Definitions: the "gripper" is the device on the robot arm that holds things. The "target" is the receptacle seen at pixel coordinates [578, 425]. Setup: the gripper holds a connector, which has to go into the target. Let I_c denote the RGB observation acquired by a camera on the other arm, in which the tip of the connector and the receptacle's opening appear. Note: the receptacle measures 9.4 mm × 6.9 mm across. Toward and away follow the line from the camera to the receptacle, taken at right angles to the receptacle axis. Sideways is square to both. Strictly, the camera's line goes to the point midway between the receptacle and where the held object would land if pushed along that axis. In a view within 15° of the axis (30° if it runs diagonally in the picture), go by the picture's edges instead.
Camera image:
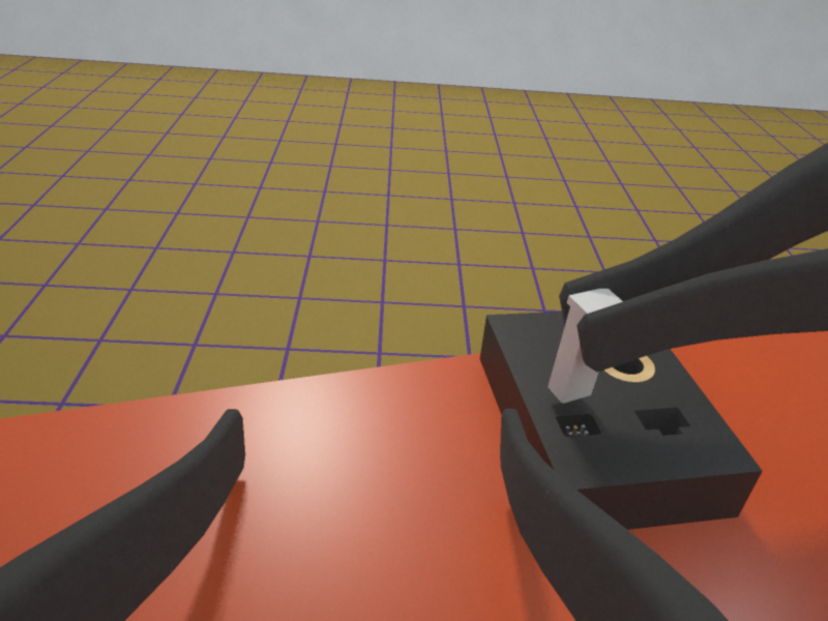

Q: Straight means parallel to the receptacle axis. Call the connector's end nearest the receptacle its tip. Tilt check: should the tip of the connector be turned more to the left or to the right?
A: right
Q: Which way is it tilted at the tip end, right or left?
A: left
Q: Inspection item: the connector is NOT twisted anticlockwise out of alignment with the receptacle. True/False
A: False
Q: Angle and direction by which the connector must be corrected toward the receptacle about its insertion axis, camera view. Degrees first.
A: 15° clockwise
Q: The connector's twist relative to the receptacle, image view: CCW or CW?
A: CCW
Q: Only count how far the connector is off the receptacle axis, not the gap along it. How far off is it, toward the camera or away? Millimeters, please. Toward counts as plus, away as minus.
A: -7.8 mm
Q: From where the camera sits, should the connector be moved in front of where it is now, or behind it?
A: in front
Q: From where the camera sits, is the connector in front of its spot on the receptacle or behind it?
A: behind
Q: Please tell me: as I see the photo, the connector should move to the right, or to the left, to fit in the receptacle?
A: To the right
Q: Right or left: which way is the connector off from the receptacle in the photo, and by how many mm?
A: Left, 4.1 mm
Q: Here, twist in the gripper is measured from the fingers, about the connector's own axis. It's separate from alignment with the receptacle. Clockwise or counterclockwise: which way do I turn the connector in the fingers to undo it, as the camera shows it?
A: clockwise
